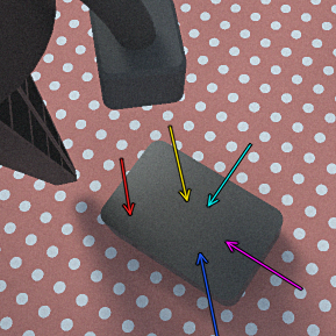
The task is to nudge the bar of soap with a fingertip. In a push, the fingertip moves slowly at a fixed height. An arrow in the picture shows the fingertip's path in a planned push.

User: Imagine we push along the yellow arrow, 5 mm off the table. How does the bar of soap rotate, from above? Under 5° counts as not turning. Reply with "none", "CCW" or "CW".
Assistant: CCW
